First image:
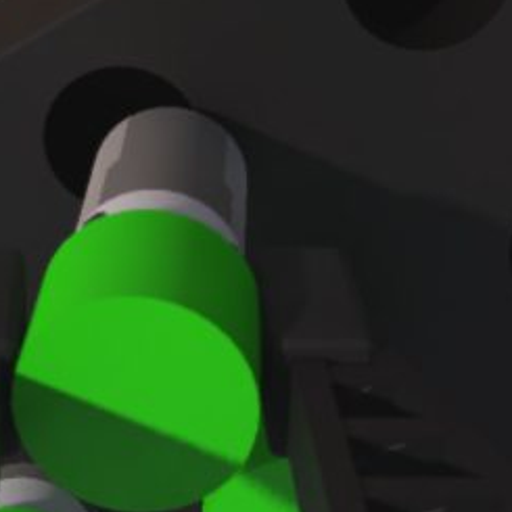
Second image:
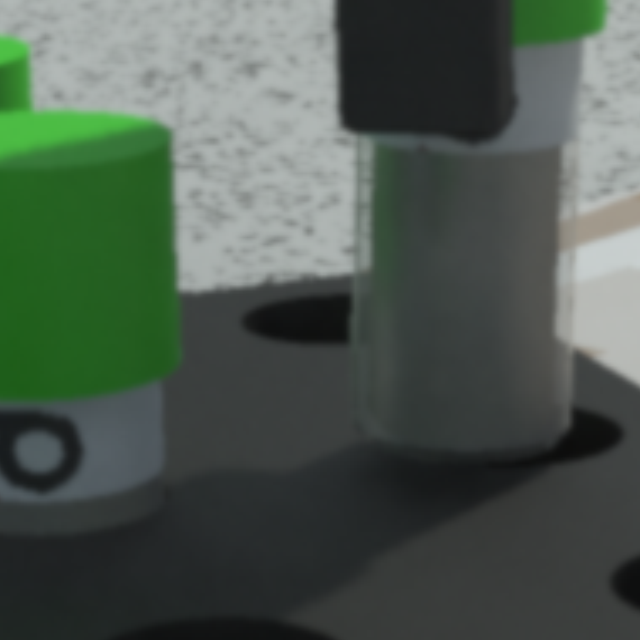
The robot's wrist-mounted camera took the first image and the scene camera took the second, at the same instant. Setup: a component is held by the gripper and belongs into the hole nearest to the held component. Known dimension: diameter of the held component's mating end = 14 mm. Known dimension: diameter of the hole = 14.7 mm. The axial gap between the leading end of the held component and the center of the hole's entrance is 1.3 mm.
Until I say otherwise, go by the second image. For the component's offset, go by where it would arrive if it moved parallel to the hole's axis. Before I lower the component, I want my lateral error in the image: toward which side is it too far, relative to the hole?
The left.
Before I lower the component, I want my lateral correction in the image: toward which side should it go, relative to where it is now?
The right.
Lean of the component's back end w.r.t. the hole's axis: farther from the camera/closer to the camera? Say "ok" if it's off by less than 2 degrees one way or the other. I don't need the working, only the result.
ok
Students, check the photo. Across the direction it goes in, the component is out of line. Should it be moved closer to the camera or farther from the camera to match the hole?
Farther
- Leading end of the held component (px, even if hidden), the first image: [170, 174]
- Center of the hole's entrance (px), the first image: [121, 140]
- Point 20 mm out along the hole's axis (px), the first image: [103, 238]
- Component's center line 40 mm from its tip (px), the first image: [135, 401]
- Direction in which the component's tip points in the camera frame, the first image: [0.11, -0.34, 0.93]
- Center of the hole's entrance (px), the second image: [512, 433]
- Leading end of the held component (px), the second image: [459, 433]
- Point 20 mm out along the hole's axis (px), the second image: [511, 134]
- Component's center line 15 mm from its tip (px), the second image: [465, 206]
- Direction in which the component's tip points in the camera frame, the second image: [0.00, 0.95, 0.31]
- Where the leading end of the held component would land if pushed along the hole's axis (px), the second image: [459, 452]
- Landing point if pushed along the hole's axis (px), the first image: [171, 168]
